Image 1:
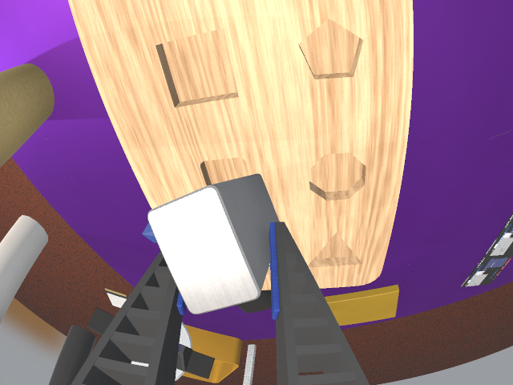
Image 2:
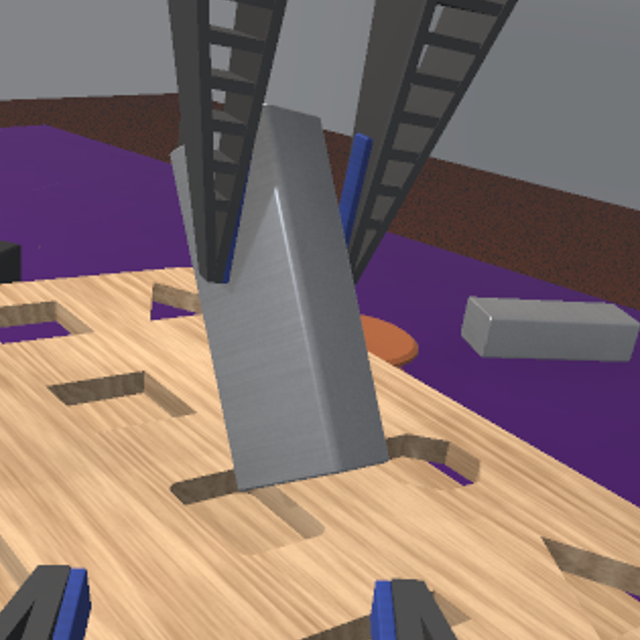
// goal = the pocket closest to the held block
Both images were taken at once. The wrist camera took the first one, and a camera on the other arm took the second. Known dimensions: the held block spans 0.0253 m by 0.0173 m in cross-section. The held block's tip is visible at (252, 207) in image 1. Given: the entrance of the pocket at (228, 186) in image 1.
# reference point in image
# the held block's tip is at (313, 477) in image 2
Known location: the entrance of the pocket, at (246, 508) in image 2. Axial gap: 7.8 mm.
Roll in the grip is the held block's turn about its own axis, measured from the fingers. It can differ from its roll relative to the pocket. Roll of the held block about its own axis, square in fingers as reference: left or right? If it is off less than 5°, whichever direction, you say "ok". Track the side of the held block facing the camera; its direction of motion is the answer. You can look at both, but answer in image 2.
Right
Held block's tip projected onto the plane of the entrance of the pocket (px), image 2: (308, 512)

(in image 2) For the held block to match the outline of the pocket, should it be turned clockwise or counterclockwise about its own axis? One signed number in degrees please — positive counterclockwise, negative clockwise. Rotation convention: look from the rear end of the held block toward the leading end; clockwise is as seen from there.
-16.4

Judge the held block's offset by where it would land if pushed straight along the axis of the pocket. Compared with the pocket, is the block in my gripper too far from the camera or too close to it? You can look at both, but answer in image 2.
It's too far from the camera.

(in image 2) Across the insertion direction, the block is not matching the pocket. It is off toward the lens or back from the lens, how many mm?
Back from the lens, 1.4 mm.
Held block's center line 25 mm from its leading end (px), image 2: (287, 347)
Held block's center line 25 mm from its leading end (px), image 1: (240, 218)
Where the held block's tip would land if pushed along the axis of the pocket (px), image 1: (254, 195)
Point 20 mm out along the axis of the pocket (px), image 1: (220, 217)
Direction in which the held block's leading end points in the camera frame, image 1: [0.16, -0.10, 0.98]
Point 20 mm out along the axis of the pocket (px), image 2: (256, 414)

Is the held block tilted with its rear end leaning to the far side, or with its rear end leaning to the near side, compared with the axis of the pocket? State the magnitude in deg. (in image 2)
28.4° to the far side

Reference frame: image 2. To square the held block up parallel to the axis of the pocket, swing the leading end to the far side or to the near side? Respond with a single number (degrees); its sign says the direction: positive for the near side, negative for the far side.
-28.4
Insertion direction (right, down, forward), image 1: [0.11, -0.63, 0.77]
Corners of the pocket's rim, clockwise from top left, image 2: (163, 485), (249, 465), (332, 531), (241, 558)

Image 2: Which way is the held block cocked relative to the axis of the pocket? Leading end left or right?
Right

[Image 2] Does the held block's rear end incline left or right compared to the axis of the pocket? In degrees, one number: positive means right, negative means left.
-18.6
